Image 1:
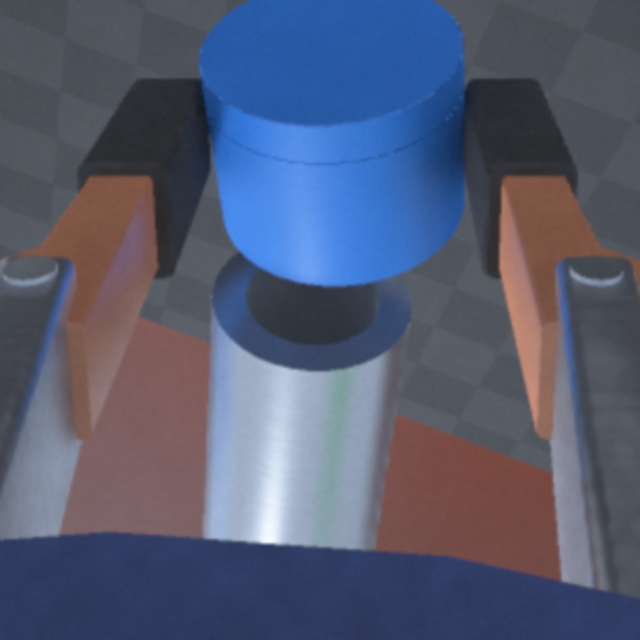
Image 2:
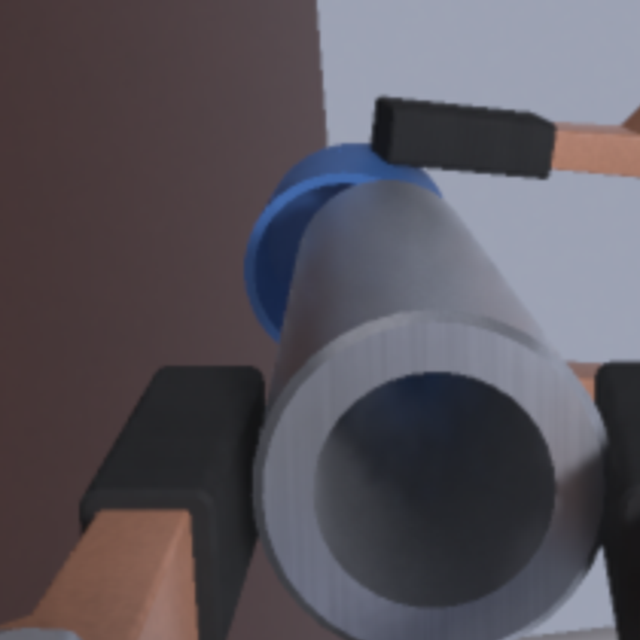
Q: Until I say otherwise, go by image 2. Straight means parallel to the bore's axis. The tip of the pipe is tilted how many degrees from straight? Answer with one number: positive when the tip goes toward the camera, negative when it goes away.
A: -9°
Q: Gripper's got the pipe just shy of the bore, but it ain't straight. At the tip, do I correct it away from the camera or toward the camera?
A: Toward
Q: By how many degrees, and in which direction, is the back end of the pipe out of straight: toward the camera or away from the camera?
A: 9°, toward the camera
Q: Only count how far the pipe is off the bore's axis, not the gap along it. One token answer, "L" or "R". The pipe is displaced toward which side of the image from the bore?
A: R
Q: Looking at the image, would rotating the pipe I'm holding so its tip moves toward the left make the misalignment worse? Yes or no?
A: Yes
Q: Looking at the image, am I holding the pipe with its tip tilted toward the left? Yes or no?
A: Yes
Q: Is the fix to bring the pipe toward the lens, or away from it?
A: Away from the lens, 6 mm.
